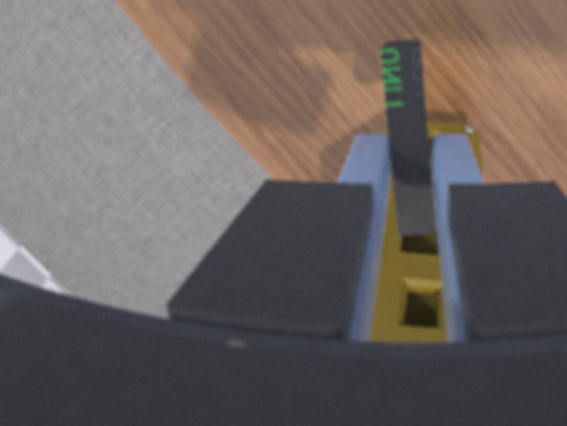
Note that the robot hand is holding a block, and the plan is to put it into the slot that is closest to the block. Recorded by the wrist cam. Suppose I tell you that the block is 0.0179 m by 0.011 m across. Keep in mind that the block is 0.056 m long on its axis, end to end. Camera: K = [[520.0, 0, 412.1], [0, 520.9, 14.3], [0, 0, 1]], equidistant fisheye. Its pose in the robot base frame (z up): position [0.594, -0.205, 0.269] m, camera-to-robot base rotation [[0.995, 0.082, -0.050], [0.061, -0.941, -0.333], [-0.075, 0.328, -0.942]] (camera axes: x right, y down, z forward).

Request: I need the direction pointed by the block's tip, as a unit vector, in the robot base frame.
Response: [0.16, -0.94, 0.29]
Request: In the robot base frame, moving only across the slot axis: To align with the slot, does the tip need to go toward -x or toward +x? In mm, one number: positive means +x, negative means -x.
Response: +5
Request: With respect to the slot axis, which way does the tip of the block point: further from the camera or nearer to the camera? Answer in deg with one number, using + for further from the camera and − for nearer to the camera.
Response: -17
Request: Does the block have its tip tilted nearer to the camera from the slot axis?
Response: Yes
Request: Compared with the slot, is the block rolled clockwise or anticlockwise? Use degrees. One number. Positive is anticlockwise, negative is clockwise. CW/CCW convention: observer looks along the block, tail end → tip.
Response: +4
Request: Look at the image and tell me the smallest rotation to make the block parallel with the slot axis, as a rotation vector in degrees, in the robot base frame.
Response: [17, 0, -9]
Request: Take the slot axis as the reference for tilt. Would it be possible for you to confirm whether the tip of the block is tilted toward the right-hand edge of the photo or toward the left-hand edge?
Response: It is tilted toward the right-hand edge.
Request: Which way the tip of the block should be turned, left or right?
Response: It should be turned to the left.
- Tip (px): x=417, y=222
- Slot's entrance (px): x=423, y=302
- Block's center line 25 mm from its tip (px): x=410, y=146
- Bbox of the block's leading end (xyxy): [401, 211, 433, 235]
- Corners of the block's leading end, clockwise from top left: x=402, y=213, x=432, y=211, x=433, y=233, x=401, y=235
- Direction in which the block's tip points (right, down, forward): [0.08, 1.00, 0.04]
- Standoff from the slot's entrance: 40 mm
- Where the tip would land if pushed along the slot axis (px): x=409, y=302
